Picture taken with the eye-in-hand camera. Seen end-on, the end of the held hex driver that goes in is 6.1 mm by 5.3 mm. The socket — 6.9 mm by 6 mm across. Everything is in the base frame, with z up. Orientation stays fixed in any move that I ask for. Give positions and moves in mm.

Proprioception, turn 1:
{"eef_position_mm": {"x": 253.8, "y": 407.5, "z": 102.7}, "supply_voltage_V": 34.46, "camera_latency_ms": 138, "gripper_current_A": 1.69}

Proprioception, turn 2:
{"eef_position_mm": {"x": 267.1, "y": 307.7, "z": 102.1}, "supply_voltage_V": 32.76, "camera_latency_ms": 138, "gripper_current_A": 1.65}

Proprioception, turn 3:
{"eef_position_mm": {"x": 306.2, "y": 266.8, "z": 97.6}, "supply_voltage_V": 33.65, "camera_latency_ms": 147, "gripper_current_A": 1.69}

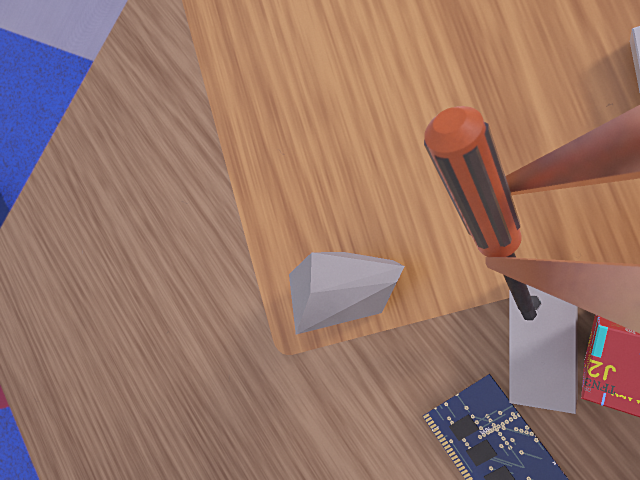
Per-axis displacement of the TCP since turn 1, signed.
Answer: {"x": 52.4, "y": -140.7, "z": -5.1}
